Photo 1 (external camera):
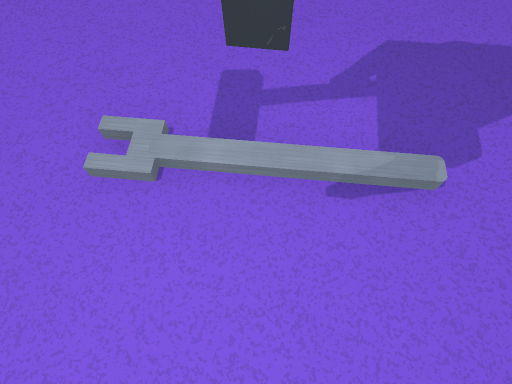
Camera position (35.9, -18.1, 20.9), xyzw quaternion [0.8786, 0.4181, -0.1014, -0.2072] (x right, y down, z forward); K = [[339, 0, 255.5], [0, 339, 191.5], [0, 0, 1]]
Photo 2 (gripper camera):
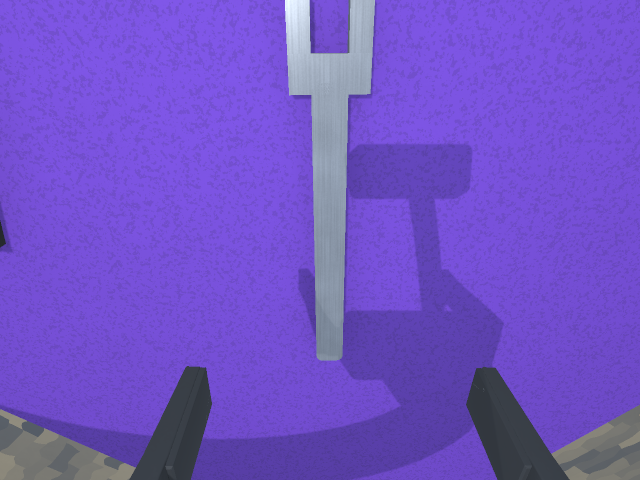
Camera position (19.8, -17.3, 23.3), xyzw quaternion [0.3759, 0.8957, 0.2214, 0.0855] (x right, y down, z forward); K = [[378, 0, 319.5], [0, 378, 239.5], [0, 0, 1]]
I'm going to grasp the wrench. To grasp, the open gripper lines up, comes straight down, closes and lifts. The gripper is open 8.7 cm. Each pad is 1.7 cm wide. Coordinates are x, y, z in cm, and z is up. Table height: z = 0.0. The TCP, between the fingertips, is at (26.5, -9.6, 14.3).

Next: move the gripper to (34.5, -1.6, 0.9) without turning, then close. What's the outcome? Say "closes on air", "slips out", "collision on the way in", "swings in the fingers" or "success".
swings in the fingers

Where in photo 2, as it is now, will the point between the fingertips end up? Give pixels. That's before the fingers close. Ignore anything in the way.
(327, 350)
